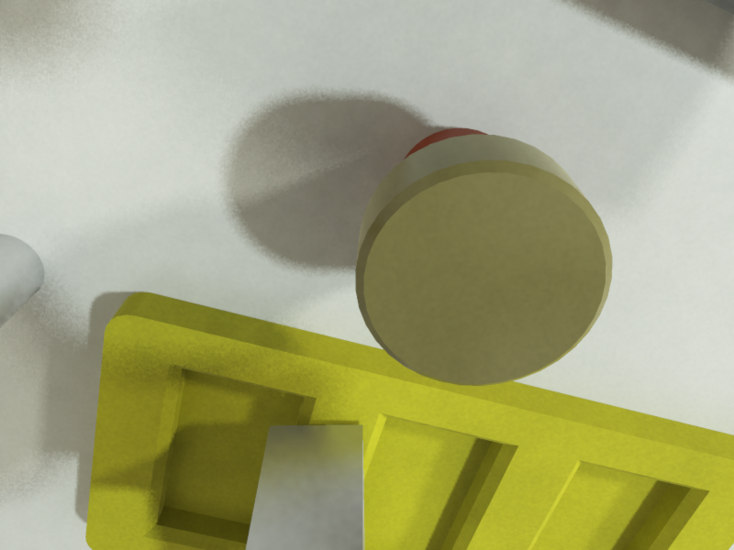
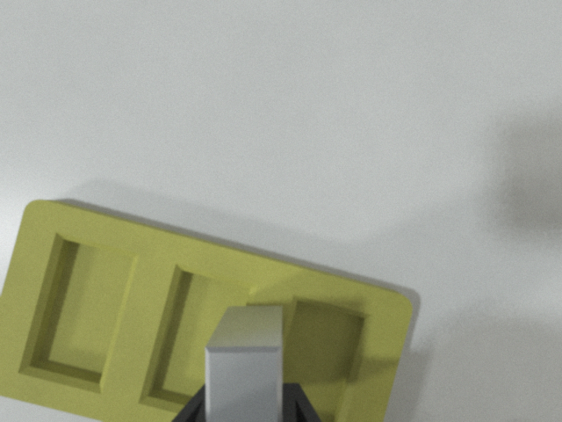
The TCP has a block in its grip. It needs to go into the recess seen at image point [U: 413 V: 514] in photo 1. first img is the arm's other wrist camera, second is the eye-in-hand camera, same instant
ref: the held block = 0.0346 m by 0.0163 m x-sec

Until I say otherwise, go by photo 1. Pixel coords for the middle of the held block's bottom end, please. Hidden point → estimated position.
x=320, y=493

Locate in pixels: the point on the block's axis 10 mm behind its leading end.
x=317, y=536

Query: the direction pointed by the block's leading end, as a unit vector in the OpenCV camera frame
[0.00, -0.46, 0.89]

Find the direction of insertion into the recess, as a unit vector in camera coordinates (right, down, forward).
[0.04, -0.46, 0.89]

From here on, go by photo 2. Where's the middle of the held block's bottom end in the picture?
x=256, y=361

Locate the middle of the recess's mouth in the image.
x=198, y=344

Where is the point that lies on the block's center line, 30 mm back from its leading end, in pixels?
x=246, y=411

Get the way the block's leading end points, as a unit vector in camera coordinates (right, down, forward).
[0.01, -0.01, 1.00]

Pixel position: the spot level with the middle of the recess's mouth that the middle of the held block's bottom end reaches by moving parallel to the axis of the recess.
x=256, y=361

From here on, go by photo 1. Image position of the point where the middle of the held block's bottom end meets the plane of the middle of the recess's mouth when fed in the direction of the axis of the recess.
x=320, y=491

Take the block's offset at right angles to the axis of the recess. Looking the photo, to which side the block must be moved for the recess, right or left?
Right

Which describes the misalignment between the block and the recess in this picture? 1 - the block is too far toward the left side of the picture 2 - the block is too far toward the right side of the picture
1

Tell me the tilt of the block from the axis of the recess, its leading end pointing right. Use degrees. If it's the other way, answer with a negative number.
-2

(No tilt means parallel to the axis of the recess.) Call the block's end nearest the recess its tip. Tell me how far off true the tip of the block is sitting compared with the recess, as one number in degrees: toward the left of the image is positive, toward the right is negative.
2°

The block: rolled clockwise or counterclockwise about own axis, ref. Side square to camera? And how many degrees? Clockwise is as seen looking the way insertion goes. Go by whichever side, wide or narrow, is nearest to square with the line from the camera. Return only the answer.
Counterclockwise, 6°

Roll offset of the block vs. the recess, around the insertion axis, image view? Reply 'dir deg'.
ccw 16

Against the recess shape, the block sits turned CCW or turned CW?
CCW

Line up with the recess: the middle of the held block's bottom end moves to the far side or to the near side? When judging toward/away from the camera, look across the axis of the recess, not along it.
Far side

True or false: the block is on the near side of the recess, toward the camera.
True

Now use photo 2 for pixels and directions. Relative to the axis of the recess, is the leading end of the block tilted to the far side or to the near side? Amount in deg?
Near side, 1°
